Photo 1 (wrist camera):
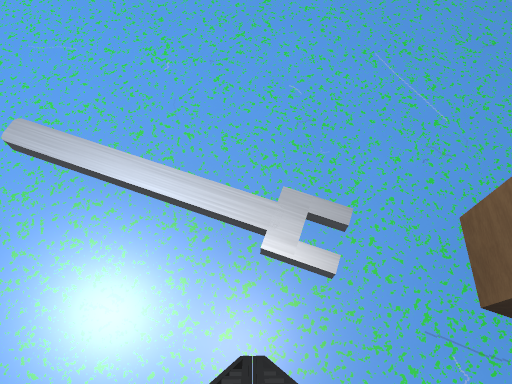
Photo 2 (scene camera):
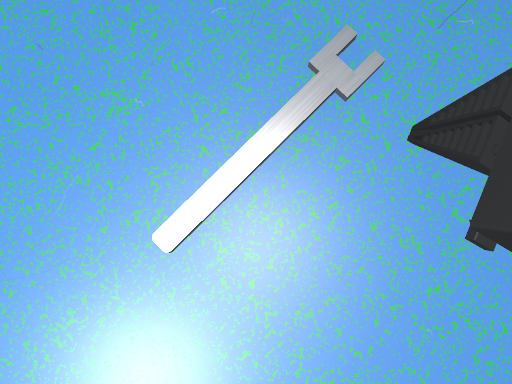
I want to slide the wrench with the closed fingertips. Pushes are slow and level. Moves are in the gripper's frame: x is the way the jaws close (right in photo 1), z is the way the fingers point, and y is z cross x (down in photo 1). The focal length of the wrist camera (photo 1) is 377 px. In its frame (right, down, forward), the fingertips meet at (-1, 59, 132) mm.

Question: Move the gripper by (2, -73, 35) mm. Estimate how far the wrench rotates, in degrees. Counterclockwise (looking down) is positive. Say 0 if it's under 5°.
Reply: 21
